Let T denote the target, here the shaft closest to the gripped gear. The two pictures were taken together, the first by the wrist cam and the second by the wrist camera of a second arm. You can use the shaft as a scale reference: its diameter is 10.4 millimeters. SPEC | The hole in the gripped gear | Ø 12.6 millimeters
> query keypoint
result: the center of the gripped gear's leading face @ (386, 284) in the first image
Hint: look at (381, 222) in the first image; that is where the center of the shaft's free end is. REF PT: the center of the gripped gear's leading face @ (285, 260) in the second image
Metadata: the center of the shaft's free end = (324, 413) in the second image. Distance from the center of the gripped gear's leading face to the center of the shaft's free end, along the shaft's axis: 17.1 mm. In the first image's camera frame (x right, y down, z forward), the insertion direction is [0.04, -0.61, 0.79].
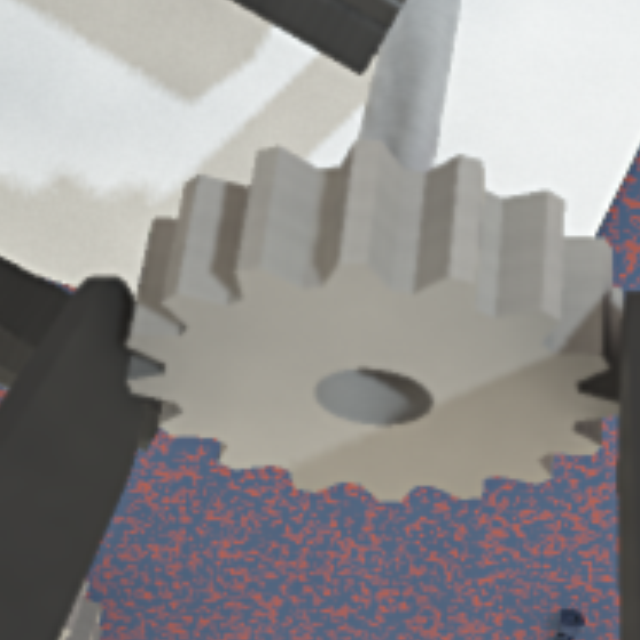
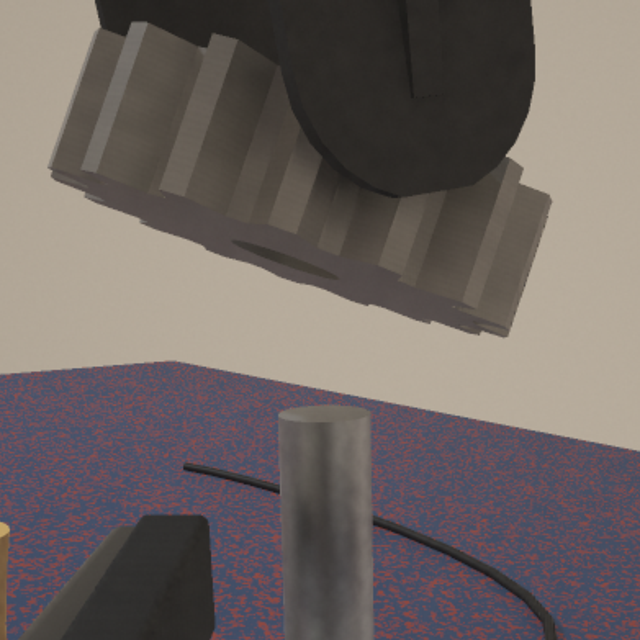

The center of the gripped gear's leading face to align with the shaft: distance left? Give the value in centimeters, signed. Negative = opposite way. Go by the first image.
+0.19
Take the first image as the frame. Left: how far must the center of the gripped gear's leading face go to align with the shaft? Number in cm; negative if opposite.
+0.19
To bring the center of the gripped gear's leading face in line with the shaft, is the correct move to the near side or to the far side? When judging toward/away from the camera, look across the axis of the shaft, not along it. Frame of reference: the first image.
far side
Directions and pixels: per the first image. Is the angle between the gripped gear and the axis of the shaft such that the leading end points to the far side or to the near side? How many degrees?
near side, 21°
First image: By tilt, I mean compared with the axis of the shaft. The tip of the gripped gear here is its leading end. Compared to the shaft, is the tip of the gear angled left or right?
Left.
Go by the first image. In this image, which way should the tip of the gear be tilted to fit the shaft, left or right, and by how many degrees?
Right, 4 degrees
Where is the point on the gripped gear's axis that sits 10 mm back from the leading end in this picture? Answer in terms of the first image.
(377, 362)
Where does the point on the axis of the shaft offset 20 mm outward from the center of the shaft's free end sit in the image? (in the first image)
(361, 322)
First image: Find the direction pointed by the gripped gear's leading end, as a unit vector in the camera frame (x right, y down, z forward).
[0.05, -0.86, 0.50]
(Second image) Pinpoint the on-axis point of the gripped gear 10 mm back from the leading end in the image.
(314, 174)
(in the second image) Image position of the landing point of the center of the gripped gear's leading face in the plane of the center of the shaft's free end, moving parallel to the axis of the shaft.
(289, 412)
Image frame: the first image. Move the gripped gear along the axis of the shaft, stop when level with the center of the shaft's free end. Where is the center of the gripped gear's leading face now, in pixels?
(402, 201)
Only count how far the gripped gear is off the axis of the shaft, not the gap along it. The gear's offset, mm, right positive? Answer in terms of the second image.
-3.9 mm
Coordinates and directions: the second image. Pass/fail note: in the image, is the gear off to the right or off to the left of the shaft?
Off to the left
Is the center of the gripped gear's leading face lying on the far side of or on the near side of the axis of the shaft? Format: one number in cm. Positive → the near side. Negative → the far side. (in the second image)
-0.12
